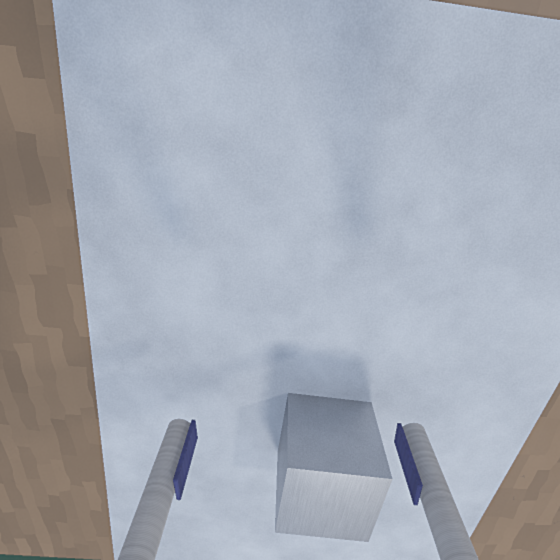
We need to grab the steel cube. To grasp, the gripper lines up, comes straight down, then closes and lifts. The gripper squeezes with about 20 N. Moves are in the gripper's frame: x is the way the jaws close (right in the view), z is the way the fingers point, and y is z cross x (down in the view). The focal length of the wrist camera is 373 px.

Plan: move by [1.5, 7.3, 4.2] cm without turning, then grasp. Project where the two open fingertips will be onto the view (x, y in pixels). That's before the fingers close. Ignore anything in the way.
[253, 466] and [384, 468]

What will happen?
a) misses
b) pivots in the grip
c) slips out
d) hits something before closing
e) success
e

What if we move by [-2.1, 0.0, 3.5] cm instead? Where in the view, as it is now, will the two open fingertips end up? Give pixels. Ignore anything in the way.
[167, 366] and [327, 368]

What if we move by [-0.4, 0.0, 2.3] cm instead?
[200, 385] and [372, 388]

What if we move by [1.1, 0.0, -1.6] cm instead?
[220, 467] and [442, 472]

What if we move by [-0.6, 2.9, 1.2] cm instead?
[196, 454] and [365, 458]

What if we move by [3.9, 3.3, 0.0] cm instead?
[301, 490] and [483, 494]

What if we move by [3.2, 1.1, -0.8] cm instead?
[283, 469] and [487, 473]

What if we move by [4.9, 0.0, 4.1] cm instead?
[322, 360] and [479, 362]

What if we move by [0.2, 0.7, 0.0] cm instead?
[204, 442] and [398, 445]
